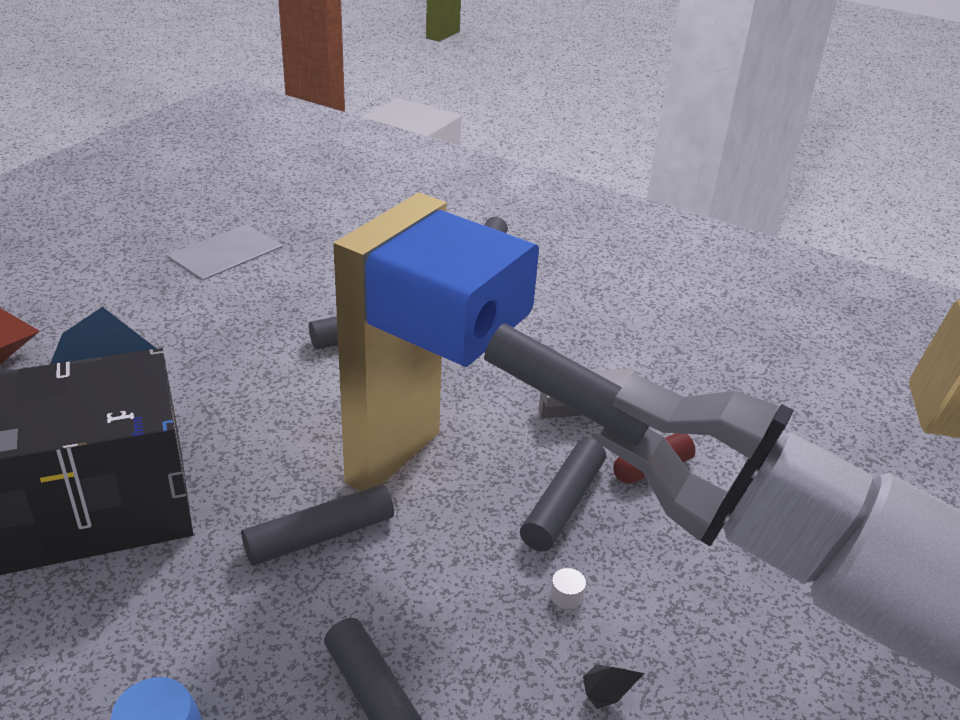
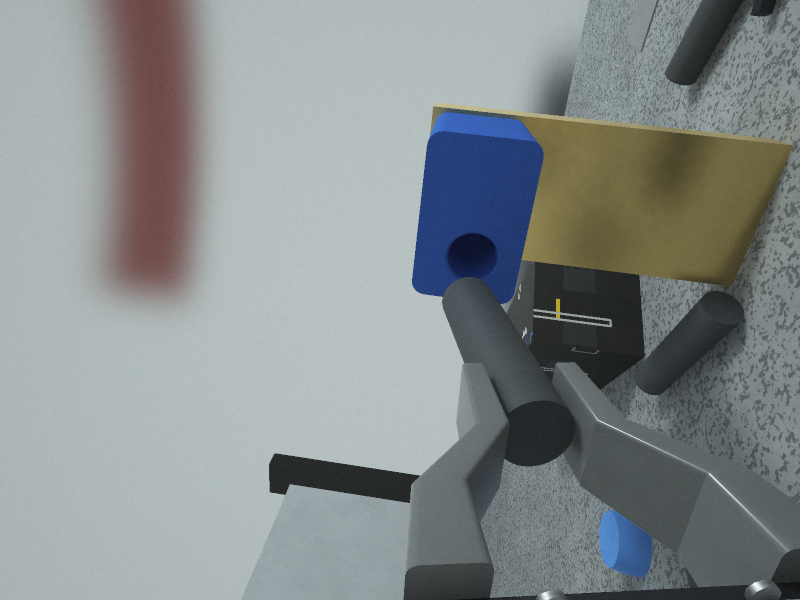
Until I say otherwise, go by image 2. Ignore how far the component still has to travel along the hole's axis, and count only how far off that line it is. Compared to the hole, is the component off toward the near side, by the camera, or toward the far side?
Toward the far side, 13 mm.
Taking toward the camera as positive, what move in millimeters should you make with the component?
13 mm
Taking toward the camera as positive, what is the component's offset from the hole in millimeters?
-13 mm
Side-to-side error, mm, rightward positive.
-3 mm
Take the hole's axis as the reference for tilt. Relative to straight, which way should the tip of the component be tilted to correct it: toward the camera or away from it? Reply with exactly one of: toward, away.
toward
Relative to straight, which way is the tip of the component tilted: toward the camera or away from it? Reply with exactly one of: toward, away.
away
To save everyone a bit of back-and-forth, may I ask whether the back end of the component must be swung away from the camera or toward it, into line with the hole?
Away
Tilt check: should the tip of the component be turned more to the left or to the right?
right
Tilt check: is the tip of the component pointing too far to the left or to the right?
left
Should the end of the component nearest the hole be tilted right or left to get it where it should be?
right
